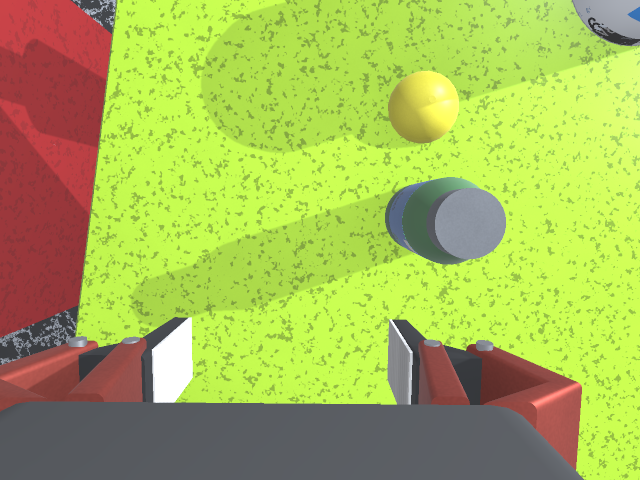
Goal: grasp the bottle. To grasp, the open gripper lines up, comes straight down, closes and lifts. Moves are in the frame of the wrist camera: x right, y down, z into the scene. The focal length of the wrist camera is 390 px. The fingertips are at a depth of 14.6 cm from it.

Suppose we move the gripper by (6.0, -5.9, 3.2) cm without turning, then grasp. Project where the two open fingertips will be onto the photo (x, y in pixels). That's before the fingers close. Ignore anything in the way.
(346, 199) and (507, 201)

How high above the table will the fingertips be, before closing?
5.5 cm

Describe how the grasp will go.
It's held firmly, and lifts cleanly.
